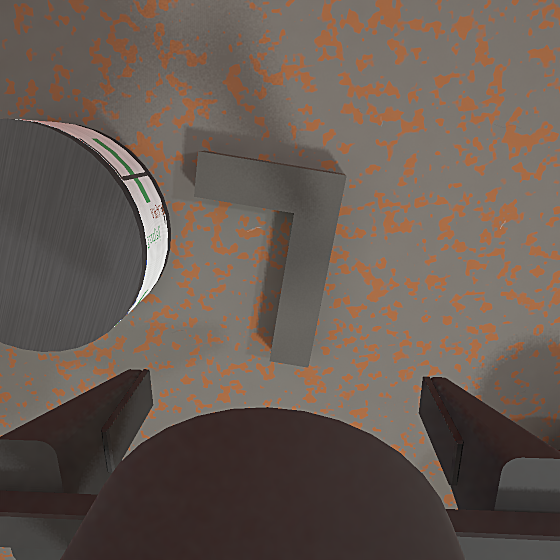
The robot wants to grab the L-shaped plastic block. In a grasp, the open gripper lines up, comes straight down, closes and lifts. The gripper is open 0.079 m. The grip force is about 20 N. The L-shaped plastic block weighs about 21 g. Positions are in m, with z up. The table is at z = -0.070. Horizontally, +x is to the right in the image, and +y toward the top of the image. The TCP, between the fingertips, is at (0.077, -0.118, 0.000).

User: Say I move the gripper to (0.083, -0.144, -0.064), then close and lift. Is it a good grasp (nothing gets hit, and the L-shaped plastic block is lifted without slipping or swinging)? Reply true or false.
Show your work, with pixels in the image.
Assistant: Open fingertips: (218, 360) and (393, 364)
Their height above the table: 0.006 m
Way in: clear.
The fingers overlap it by 0.005 m from their tips.
Width at the pads: 0.017 m
Once gripped, the pads press on it head-on.
Weight: about 21 g
Center of mass: (287, 243), 0.052 m horizontally from the middle of where it's gripped
The pads can hold that.
Answer: true

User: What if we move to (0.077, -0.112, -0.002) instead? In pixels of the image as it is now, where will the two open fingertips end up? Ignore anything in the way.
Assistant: (151, 365) and (421, 371)

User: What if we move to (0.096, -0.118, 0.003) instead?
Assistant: (212, 394) and (491, 402)

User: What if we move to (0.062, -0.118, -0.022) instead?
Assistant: (132, 352) and (361, 357)

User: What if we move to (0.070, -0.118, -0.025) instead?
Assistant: (155, 349) and (381, 354)
